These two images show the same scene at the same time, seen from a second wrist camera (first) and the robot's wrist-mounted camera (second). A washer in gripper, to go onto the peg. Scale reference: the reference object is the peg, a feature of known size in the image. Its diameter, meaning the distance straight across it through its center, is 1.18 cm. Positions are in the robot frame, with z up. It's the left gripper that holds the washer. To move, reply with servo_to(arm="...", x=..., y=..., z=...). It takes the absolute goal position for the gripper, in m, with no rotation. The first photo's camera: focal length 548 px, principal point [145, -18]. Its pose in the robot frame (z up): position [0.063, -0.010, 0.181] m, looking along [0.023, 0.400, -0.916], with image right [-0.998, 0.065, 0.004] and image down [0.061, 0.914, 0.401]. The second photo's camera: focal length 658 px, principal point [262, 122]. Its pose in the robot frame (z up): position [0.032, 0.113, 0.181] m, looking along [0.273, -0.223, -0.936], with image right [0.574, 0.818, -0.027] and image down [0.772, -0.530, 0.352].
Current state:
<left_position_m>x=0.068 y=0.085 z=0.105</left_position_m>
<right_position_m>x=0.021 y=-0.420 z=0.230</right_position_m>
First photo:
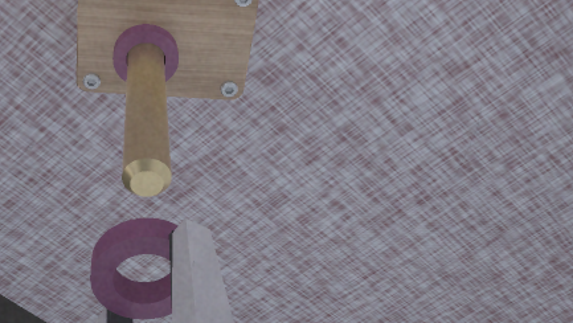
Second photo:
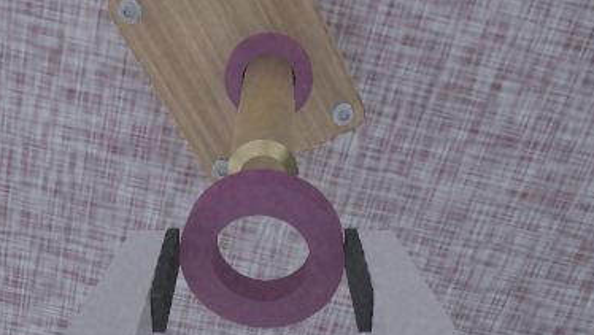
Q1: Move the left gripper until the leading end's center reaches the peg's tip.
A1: servo_to(arm="left", x=0.068, y=0.084, z=0.085)
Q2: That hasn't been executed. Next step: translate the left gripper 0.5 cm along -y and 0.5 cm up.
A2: servo_to(arm="left", x=0.068, y=0.080, z=0.110)
